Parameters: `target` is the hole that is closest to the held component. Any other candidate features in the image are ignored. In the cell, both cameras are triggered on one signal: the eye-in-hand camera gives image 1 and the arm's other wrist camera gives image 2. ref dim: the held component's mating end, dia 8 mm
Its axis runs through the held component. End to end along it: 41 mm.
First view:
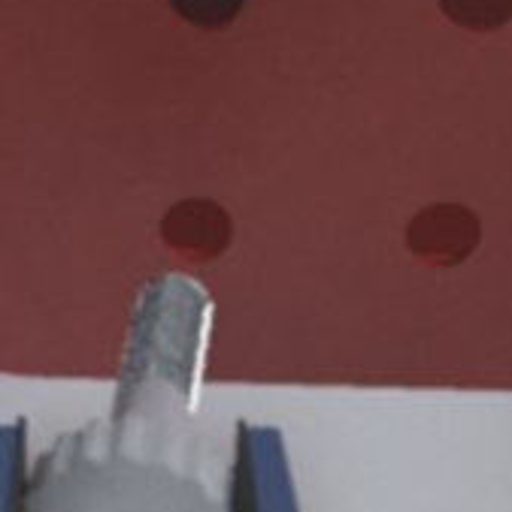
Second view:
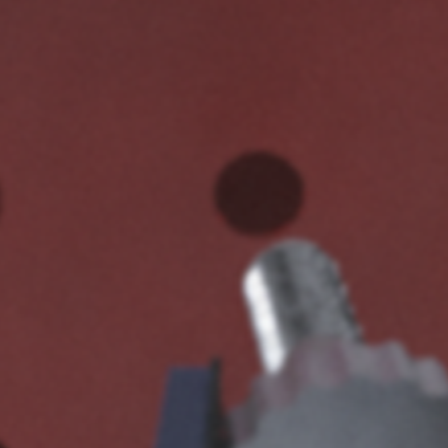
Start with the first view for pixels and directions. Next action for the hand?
Tilt the held component's tail end 4° right, pivoting on its tip. Move the held component 2.2 mm right and 1.8 mm away from the camera. Then slide it straight in.
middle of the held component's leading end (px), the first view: (172, 305)
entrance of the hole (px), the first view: (195, 230)
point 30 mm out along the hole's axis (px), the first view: (192, 377)
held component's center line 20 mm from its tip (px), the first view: (152, 410)
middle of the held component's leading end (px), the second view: (292, 282)
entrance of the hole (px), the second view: (259, 195)
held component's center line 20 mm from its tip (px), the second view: (322, 378)
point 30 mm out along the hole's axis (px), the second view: (268, 307)
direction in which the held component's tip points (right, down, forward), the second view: [-0.11, -0.38, 0.92]
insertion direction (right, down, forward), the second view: [-0.04, -0.36, 0.93]
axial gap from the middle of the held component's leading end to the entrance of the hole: 19.3 mm
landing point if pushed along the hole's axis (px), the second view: (284, 213)
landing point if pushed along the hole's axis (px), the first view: (176, 215)
